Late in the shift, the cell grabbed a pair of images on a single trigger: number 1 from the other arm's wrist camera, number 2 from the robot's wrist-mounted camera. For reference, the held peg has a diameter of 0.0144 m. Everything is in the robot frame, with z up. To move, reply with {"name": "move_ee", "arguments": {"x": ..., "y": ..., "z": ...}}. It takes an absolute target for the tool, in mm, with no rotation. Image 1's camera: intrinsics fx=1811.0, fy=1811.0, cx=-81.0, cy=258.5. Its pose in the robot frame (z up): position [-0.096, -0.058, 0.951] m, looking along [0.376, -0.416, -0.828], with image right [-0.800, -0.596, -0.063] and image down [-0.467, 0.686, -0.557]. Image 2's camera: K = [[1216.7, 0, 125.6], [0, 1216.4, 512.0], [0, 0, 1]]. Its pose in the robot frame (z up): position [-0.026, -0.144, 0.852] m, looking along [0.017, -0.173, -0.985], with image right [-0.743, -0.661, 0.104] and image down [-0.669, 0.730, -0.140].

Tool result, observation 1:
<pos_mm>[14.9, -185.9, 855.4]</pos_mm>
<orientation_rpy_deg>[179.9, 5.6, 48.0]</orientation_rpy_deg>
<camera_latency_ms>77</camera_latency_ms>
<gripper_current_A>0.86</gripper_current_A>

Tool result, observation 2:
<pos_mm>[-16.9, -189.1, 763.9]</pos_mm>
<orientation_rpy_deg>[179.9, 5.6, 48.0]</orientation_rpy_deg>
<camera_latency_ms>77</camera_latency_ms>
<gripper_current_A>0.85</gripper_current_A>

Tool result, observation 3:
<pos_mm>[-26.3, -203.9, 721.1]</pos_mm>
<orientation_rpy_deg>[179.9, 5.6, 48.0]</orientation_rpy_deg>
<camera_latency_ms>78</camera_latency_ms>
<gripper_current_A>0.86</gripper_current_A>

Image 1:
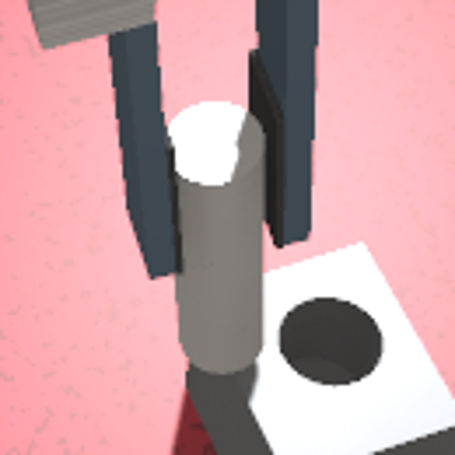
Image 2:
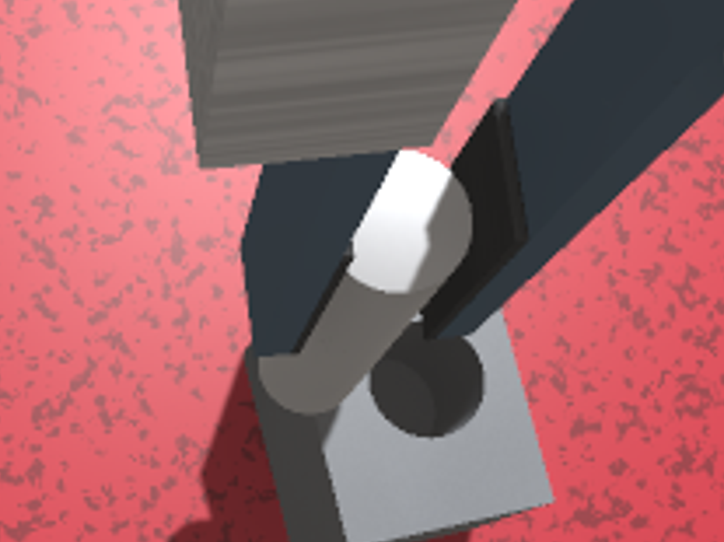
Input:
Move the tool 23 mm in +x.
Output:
{"name": "move_ee", "arguments": {"x": -3.3, "y": -203.9, "z": 721.1}}

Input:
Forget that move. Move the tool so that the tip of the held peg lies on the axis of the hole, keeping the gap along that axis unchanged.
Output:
{"name": "move_ee", "arguments": {"x": -40.7, "y": -216.1, "z": 721.1}}

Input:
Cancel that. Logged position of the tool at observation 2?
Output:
[-16.9, -189.1, 763.9]

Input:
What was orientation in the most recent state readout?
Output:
[179.9, 5.6, 48.0]
